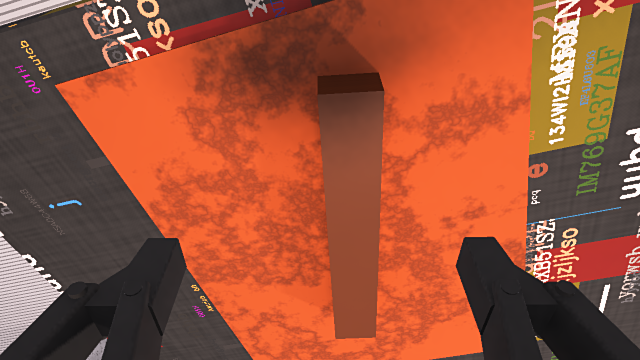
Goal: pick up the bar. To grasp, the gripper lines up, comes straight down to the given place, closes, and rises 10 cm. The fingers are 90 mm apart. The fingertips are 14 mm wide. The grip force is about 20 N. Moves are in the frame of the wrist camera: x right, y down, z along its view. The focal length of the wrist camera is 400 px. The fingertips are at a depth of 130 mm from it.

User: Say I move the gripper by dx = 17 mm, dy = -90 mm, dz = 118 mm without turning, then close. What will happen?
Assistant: It slips out as the fingers close.

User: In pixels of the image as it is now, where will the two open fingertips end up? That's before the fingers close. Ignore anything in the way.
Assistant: [275, 73] and [420, 72]
